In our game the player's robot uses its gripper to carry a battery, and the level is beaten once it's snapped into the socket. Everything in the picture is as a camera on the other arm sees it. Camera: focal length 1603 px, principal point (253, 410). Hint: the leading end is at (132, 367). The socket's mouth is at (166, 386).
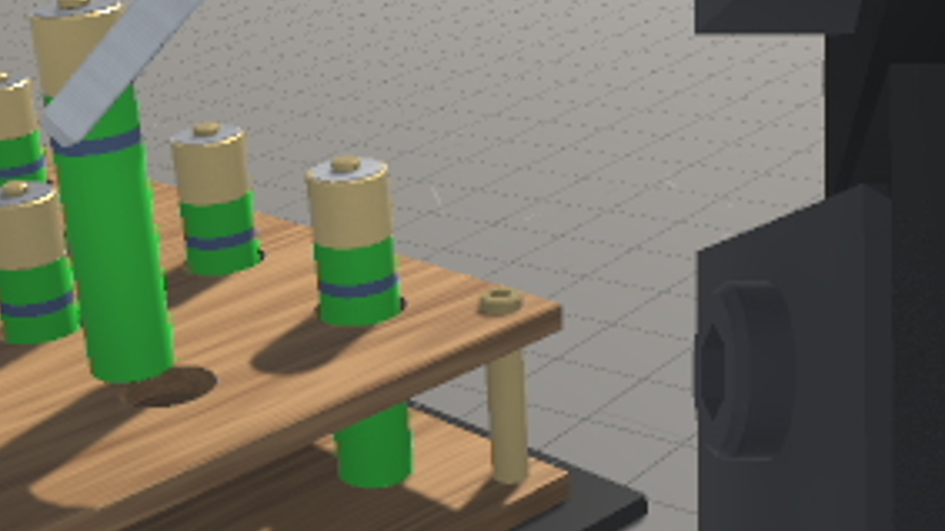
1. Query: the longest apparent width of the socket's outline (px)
101
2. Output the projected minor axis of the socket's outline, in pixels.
40
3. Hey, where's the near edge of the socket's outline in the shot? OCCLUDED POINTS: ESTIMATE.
(170, 406)
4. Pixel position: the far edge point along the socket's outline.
(163, 366)
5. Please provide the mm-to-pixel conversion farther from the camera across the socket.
3.2
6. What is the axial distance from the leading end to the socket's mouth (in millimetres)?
3
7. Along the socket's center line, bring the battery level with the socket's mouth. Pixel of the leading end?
(136, 388)
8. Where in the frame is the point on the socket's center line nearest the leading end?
(163, 365)
